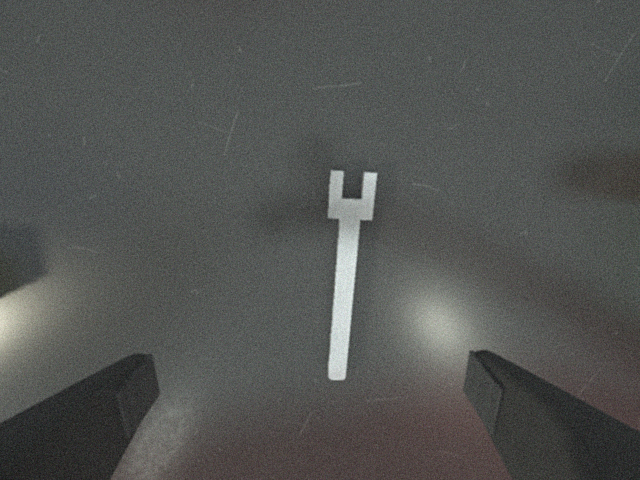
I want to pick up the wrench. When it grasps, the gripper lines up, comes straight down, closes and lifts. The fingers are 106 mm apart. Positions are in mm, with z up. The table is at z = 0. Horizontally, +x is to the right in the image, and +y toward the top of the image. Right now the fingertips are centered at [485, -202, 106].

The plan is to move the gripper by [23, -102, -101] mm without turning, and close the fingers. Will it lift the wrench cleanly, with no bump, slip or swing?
No.

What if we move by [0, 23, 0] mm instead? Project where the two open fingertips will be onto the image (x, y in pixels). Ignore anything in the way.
[145, 314] and [475, 311]

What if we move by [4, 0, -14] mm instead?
[187, 347] and [457, 345]
